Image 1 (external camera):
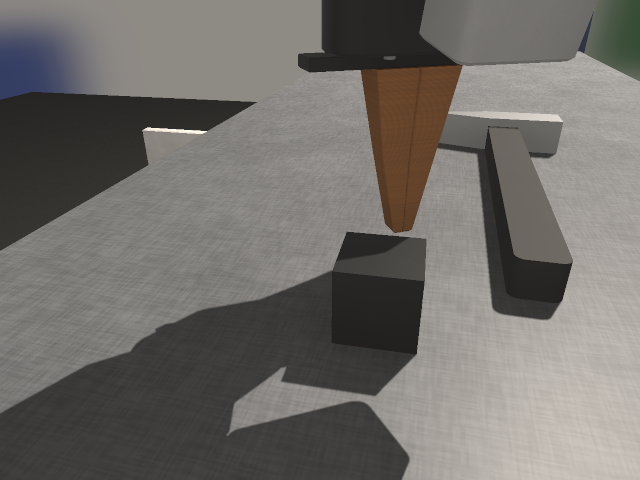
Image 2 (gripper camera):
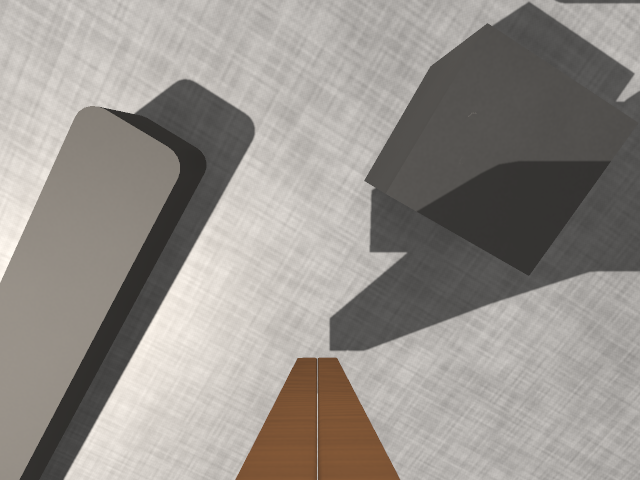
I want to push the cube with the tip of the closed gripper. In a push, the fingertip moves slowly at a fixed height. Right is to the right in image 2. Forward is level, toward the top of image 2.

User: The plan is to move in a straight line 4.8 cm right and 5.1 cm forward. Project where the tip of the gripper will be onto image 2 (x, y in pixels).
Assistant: [504, 194]

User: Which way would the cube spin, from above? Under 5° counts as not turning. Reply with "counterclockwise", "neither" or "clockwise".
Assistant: counterclockwise
